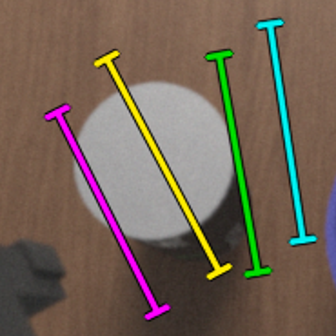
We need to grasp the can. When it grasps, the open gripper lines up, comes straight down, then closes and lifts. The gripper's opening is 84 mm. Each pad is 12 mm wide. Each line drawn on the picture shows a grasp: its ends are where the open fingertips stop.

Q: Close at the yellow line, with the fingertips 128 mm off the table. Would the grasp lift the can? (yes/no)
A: yes
